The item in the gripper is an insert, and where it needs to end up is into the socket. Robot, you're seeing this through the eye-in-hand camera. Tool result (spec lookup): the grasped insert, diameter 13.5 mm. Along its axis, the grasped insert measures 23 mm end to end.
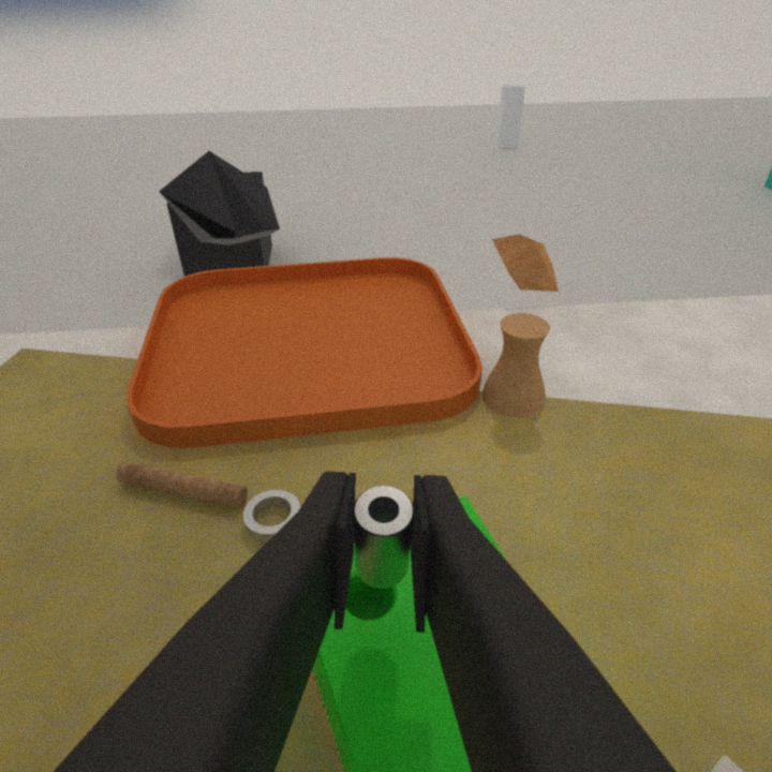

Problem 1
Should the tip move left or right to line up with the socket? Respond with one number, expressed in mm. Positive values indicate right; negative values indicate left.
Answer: -3
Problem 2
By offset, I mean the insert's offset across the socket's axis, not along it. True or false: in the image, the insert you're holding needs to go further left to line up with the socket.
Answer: True
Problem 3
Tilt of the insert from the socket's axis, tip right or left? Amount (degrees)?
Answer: 0.0 degrees
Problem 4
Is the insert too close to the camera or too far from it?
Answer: Too close
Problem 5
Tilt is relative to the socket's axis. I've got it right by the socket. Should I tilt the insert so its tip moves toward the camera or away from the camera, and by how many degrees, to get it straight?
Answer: Tip toward the camera, 2.3°
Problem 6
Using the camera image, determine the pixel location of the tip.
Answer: (381, 562)
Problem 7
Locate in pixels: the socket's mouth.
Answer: (368, 593)
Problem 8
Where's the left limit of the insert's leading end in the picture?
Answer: (354, 562)
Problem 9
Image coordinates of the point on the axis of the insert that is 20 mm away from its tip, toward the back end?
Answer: (383, 517)
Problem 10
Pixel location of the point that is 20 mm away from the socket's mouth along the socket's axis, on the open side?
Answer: (369, 553)
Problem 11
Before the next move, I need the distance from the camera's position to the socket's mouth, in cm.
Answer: 16.6 cm
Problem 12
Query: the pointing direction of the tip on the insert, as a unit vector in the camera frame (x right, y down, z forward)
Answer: [-0.02, 0.72, 0.69]
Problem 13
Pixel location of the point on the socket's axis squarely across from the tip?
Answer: (369, 553)
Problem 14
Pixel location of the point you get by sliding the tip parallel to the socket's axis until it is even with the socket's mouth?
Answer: (380, 602)
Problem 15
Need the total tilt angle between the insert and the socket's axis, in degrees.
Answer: 2.3 degrees
